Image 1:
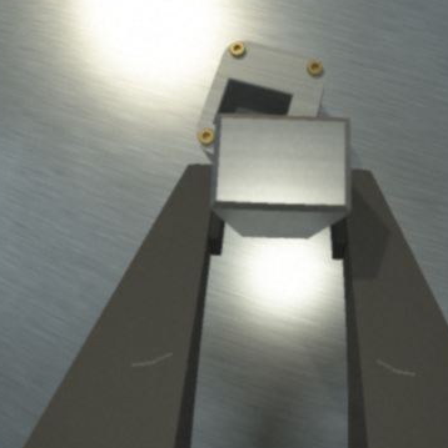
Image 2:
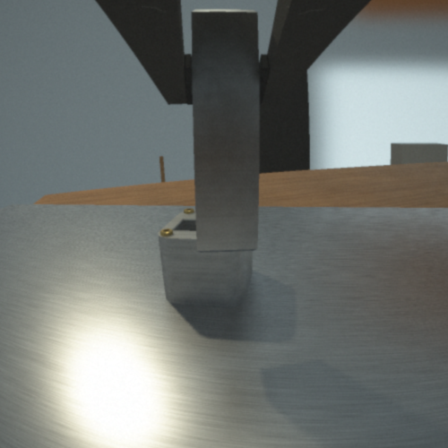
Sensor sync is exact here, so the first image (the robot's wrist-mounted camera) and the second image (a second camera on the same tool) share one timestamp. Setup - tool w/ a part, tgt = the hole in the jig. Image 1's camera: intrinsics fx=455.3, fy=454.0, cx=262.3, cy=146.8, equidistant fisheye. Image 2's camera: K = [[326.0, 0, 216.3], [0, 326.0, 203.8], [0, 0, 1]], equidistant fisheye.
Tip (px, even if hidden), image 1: (275, 215)
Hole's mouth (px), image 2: (201, 224)
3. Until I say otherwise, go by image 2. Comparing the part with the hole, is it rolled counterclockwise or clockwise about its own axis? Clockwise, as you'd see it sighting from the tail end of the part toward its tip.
Counterclockwise
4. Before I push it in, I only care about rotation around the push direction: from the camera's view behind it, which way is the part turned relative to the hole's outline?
Counterclockwise
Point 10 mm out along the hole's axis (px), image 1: (251, 99)
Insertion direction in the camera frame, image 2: [0.05, 0.97, 0.25]
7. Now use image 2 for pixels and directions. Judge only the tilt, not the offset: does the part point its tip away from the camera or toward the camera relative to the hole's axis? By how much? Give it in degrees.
Away, 1 deg
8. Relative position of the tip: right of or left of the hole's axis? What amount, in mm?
Right, 11 mm
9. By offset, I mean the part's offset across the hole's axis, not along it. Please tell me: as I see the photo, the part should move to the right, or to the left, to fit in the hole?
To the left
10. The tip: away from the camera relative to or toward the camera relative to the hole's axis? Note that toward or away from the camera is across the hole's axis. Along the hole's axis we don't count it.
Toward
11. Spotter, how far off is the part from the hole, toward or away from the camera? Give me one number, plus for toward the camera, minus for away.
+42 mm
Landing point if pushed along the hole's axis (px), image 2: (226, 254)
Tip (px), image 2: (226, 244)
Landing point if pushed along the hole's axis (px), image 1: (276, 217)
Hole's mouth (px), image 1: (253, 108)
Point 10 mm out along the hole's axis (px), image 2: (200, 206)
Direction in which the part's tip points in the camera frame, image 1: [0.02, 0.25, 0.97]
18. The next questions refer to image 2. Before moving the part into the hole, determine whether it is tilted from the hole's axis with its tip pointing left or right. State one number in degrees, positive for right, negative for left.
-2
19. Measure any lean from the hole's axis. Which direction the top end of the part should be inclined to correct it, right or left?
It should be inclined to the left.
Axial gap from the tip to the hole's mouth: 4 mm
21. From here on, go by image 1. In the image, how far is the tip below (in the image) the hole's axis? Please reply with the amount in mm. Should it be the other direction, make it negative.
42
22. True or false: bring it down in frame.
False
